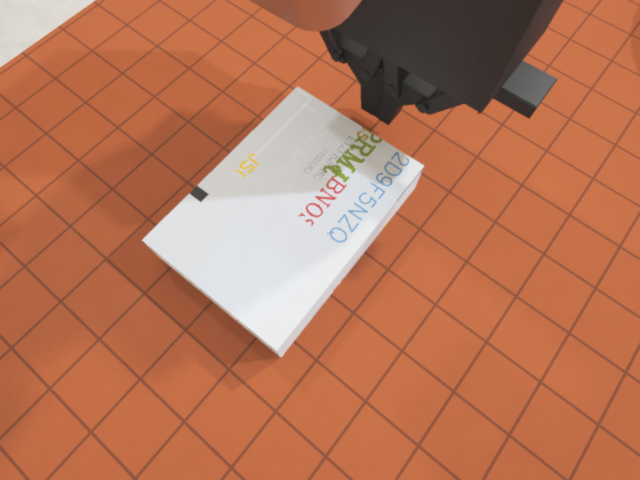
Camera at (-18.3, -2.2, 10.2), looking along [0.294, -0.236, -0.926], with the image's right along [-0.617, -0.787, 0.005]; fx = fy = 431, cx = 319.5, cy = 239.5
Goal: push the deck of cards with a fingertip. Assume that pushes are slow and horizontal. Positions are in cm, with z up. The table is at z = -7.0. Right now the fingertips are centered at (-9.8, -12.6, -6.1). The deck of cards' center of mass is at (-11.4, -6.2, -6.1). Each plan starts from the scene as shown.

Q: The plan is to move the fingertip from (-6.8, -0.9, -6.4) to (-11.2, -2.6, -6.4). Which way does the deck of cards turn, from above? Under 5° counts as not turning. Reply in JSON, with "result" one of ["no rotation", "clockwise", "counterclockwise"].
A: {"result": "counterclockwise"}

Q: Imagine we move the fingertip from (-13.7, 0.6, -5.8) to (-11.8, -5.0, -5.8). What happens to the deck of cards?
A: It slides along with almost no turn.

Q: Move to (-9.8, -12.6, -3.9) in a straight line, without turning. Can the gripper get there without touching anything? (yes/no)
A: yes
